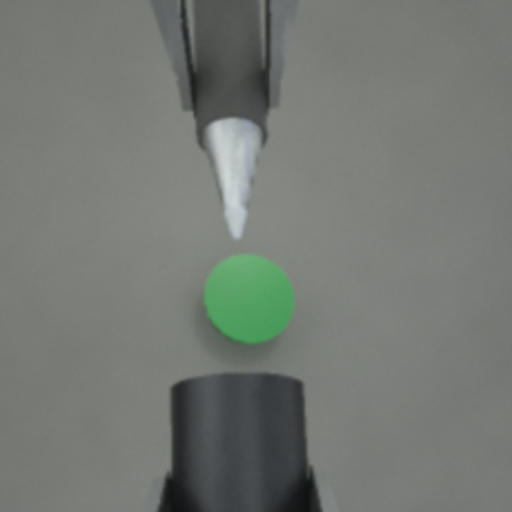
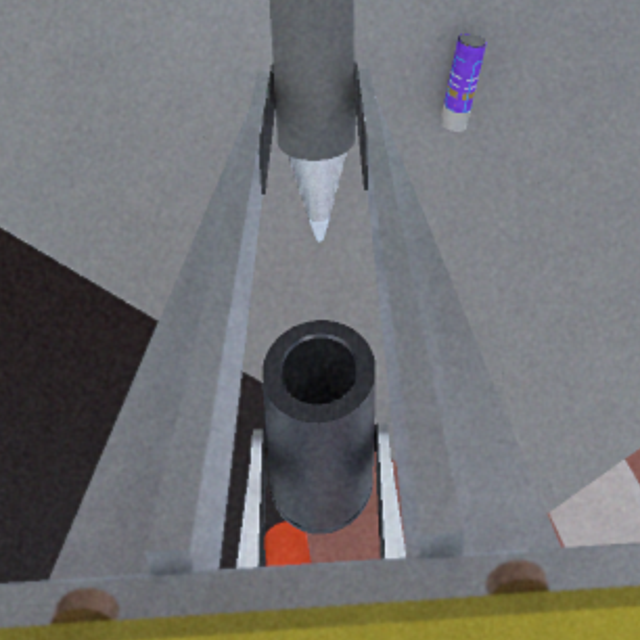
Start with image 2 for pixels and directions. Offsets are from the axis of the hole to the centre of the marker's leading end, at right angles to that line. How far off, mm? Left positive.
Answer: -1.0 mm
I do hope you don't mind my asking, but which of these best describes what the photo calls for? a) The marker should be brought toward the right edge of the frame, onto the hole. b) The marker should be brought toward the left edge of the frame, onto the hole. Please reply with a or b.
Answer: b
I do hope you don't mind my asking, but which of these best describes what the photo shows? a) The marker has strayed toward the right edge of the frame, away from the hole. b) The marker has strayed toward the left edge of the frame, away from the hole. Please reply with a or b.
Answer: a
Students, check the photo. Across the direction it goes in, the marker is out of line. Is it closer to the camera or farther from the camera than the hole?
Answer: Farther
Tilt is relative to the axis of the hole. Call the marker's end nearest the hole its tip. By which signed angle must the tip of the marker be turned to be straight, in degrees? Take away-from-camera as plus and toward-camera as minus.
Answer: +3°
